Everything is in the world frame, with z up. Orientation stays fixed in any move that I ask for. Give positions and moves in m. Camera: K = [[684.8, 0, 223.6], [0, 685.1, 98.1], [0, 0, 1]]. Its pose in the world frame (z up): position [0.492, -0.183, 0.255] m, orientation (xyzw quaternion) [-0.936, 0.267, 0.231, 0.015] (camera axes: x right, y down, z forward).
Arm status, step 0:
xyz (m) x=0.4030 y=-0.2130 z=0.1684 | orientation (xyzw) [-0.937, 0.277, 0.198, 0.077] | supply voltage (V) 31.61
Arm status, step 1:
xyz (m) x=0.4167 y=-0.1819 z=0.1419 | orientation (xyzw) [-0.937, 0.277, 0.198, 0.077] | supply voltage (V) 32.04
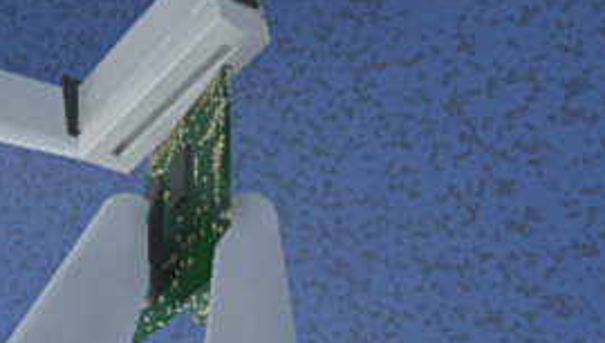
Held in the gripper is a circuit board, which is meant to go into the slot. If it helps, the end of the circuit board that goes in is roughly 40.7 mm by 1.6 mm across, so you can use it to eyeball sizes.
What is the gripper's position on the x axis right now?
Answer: 0.4167 m
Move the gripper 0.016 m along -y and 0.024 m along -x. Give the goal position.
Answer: x=0.3927 y=-0.1979 z=0.1419
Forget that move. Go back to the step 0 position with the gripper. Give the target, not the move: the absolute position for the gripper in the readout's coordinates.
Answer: x=0.4030 y=-0.2130 z=0.1684
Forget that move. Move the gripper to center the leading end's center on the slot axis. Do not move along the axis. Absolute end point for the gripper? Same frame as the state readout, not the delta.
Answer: x=0.4143 y=-0.1806 z=0.1437
